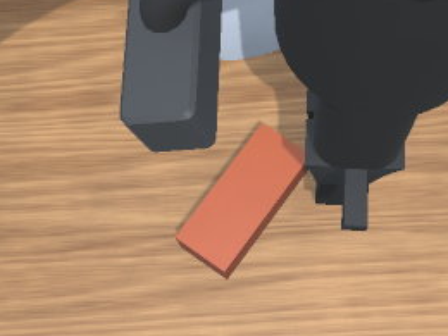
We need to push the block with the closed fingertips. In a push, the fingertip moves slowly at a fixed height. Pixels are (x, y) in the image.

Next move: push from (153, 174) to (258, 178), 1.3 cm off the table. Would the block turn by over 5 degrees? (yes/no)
yes

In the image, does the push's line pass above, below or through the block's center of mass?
Above it

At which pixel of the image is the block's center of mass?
(244, 201)

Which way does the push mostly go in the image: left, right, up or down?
right
